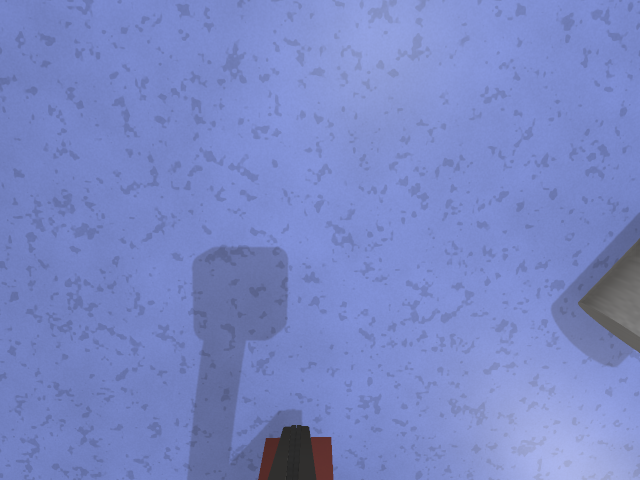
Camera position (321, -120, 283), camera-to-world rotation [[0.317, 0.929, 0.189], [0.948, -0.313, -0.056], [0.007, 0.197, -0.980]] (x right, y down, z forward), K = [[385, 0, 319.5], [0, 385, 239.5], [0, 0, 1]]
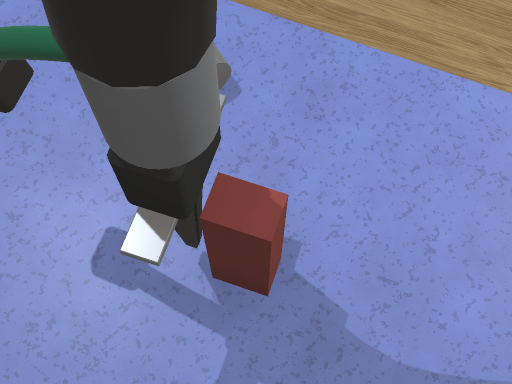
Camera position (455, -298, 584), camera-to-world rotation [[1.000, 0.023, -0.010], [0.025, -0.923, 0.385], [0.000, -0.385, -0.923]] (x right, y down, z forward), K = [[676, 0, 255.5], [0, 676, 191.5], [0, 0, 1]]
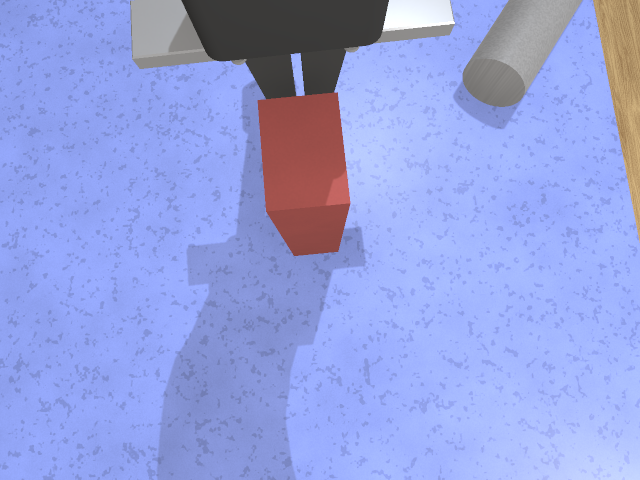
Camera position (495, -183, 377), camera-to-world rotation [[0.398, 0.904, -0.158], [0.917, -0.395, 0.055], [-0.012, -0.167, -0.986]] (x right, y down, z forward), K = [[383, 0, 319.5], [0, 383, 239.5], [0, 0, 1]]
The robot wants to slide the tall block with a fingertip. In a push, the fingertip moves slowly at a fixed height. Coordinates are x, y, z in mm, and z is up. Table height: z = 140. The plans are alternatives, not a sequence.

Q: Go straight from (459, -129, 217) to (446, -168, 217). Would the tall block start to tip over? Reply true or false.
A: true

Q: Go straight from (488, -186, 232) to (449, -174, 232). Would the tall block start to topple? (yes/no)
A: yes
